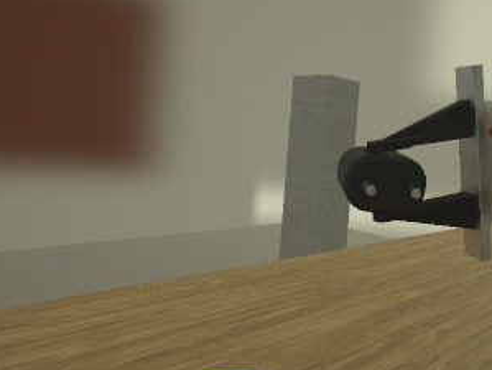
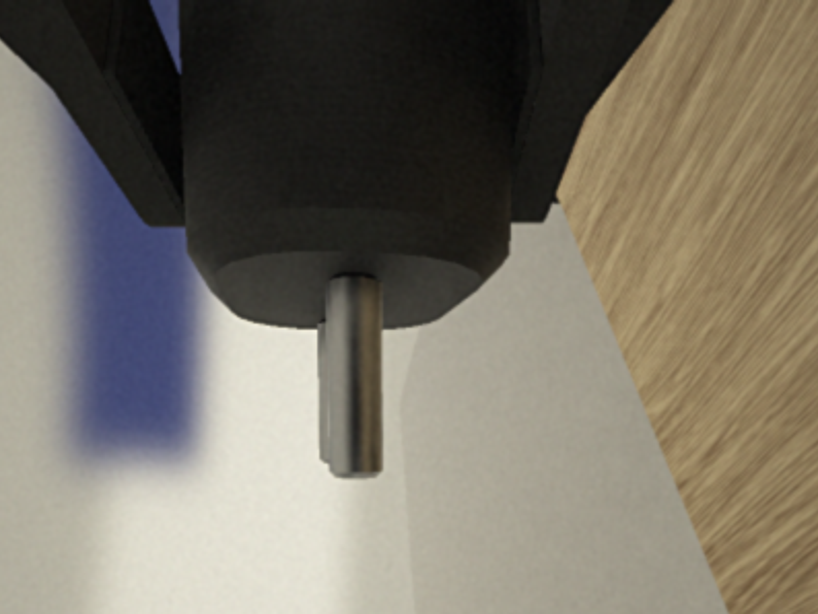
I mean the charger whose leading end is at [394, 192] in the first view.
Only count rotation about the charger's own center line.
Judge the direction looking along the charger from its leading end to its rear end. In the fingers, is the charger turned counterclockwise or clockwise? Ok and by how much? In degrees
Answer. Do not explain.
10.3° clockwise
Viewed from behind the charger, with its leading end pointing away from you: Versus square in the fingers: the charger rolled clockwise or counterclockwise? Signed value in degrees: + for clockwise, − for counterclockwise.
-10.3
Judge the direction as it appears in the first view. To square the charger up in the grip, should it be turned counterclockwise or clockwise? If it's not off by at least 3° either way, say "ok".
Counterclockwise
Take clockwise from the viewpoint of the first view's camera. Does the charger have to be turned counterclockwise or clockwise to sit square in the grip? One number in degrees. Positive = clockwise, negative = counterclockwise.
-10.3
